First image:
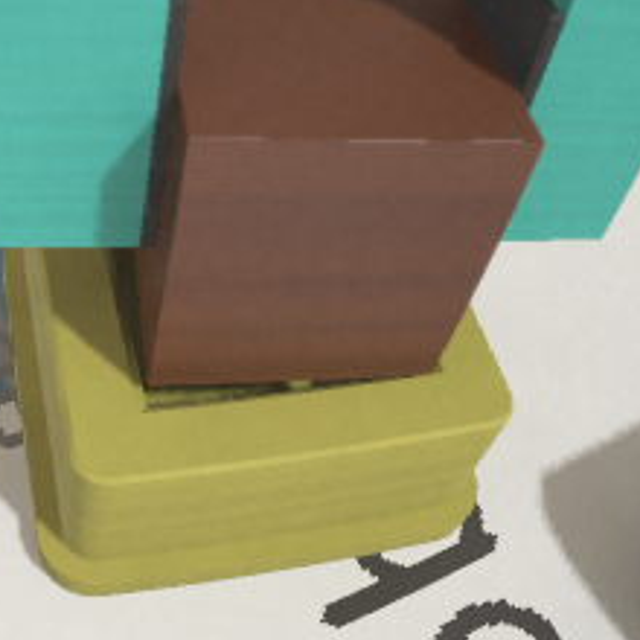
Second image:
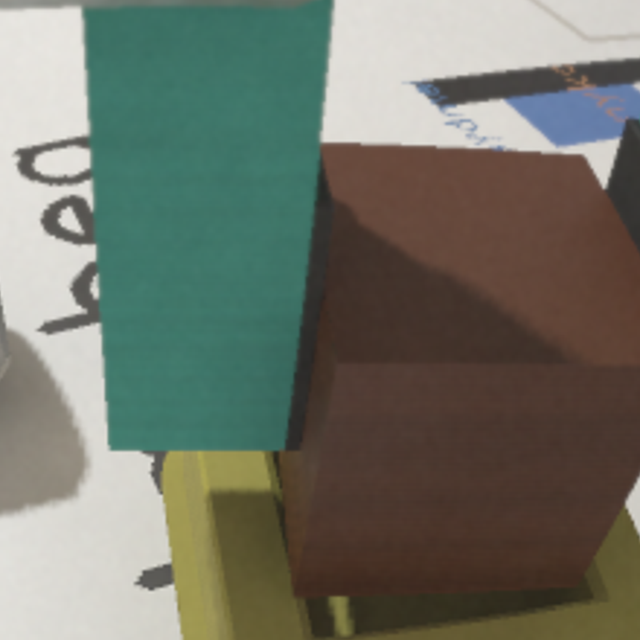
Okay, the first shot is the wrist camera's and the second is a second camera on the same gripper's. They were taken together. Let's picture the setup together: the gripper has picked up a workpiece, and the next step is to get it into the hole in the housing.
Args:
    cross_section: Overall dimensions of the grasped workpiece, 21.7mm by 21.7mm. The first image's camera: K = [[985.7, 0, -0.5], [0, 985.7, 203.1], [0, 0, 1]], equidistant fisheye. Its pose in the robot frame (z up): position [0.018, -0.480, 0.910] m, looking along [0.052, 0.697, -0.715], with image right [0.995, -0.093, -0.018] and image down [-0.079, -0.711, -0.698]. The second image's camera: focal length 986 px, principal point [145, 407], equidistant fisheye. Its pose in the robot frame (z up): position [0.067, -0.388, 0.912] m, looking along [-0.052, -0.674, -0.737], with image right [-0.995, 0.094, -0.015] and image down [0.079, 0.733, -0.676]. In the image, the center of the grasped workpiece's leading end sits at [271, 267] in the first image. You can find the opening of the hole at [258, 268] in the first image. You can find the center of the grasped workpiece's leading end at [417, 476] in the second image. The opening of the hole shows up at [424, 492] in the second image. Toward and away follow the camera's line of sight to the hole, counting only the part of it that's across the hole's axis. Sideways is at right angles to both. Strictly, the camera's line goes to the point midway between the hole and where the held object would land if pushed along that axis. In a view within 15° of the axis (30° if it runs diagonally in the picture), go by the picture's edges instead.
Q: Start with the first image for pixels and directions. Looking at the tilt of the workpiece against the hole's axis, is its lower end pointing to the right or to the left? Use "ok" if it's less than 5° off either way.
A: ok
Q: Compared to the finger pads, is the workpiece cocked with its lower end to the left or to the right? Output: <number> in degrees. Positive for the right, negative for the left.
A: 0
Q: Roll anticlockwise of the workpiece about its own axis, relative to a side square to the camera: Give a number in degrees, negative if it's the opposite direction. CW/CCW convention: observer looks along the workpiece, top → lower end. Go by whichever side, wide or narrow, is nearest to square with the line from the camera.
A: 22
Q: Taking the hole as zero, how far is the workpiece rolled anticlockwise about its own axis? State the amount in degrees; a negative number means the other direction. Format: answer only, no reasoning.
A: -6
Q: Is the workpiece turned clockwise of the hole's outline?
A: Yes.
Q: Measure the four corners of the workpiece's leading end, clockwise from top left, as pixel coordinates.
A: [125, 171], [366, 171], [431, 374], [147, 385]
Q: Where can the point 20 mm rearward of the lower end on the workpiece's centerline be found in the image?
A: [323, 65]
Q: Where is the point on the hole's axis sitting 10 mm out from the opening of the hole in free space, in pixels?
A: [281, 179]
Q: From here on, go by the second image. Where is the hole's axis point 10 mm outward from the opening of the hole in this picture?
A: [452, 406]
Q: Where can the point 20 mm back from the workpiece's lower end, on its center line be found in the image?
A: [473, 280]
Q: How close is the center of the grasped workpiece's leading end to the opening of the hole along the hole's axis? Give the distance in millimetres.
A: 1 mm
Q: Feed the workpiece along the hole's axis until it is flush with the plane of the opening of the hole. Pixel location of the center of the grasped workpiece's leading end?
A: [414, 484]
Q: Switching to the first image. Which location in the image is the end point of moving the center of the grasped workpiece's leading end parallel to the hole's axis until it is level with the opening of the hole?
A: [268, 276]
